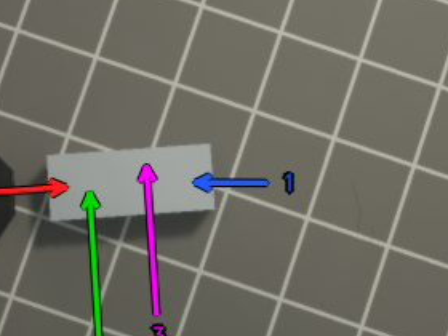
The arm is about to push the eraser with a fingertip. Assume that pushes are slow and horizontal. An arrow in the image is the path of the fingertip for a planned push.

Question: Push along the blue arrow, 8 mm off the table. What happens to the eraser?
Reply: It slides along with almost no turn.
